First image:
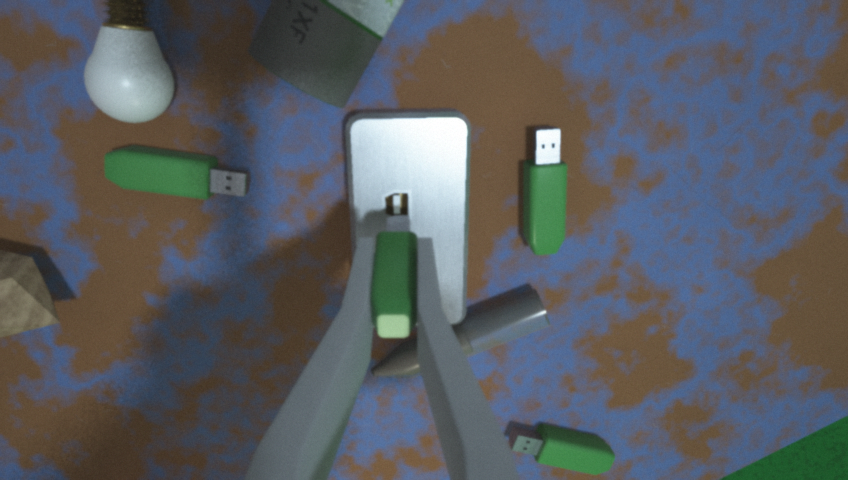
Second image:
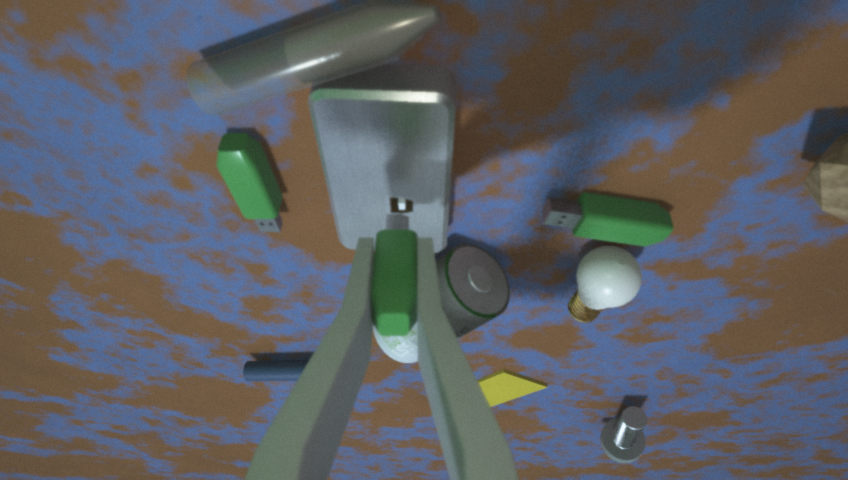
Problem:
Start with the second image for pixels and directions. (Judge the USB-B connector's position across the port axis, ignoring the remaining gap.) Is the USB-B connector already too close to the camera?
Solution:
Yes

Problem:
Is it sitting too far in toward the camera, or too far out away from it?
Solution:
Too far in toward the camera

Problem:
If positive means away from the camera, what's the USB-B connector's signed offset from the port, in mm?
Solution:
-3.7 mm

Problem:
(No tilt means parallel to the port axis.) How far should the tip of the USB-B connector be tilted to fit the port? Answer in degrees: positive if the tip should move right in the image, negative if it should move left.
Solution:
+1.7°

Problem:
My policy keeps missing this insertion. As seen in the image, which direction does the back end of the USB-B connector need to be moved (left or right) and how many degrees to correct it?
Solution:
Left, 1.7 degrees

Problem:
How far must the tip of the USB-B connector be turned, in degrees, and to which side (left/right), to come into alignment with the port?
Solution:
1.7 degrees, right

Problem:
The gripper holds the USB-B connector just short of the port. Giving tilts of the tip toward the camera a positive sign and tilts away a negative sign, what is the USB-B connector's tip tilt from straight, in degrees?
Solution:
-18.1°
